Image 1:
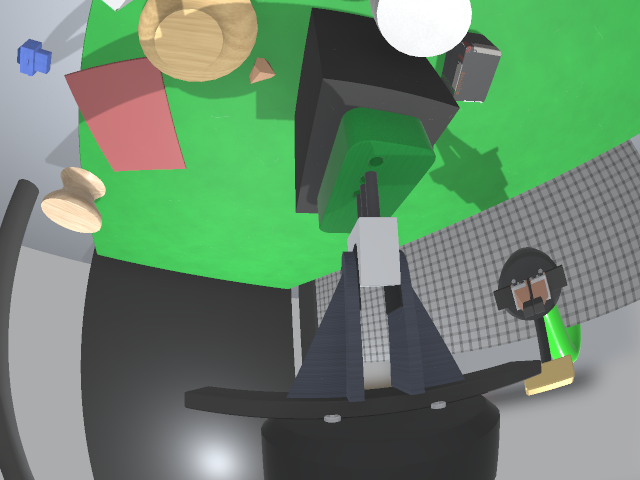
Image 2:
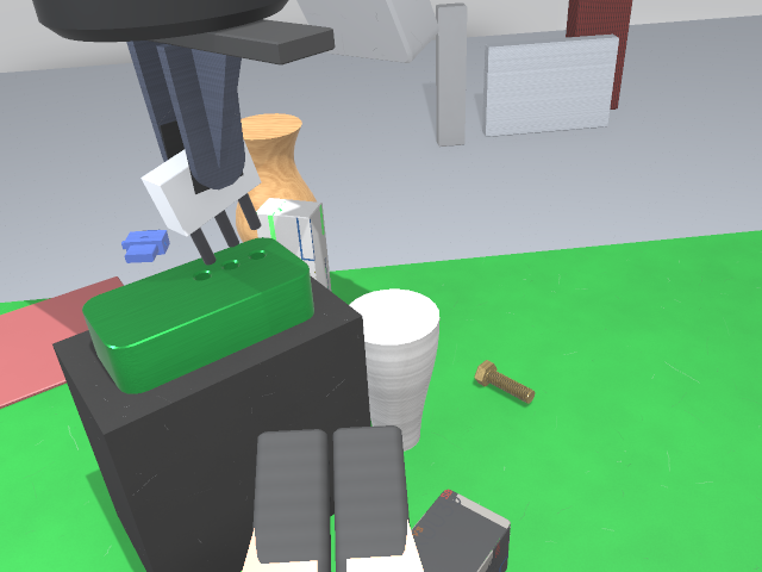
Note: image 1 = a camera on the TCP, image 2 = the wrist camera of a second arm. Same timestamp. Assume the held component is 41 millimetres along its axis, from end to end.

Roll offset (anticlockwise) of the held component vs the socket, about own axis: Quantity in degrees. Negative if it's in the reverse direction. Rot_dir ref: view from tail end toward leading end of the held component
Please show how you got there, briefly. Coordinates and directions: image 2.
Across its leading end, its midline runs from (206, 264) to (259, 223)
Matched to the socket, that would run from (203, 262) to (263, 225)
So it's rolled about 10° anticlockwise
=> 10
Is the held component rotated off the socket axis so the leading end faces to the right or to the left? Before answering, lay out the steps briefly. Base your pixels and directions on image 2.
Leading end at (233, 243)
20 mm back along its center line: (214, 202)
If it were straight, that would be at (225, 197)
The difference has a component of 11.6 px to the left
At about 2.69 px/mm, that's 11.6 / 2.69 = 4.3 mm
Its tail end leans asin(4.3 / 20) = 12° that way, so its leading end points to the right
=> Right
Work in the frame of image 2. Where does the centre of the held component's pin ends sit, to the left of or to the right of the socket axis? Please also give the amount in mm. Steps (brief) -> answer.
Leading end at (233, 243), socket at (230, 264)
Gap along the axis ≈ 6.5 mm
Pushed straight in, it lands at (236, 257)
Its miss has a component of 7.1 px to the right
Scale that way ≈ 2.56 px/mm
Offset = 7.1 / 2.56 = 2.8 mm
=> 2.8 mm right
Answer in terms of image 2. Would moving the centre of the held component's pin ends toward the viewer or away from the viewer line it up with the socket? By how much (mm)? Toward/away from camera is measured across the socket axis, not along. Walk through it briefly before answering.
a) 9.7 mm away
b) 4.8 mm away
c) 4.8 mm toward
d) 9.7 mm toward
Image 2: leading end at (233, 243), socket at (230, 264)
Image 1: leading end at (365, 185), socket at (367, 179)
Let g be the gap along the axis, d the offset away from image 2's camera, and s the offset to the right in image 2
s ≈ 2.8 mm
In image 2 it looks 8.0 mm out along the axis: 0.87 g + 0.49 d = 8.0
In image 1 it looks 2.2 mm out along the axis: 0.82 g - 0.41 d - 0.4 s = 2.2
Solving: g = 6.5 mm, d = 4.8 mm
=> c
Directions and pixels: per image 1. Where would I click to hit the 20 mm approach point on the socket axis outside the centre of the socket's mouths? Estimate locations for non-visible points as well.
(374, 219)
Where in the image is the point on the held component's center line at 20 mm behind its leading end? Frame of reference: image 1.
(368, 232)
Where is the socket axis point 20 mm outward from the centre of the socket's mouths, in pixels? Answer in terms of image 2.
(221, 219)
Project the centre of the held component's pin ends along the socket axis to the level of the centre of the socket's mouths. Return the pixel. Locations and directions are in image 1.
(363, 173)
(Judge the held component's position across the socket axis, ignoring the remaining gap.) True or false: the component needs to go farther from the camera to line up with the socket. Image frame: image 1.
True
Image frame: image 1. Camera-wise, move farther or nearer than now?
Farther
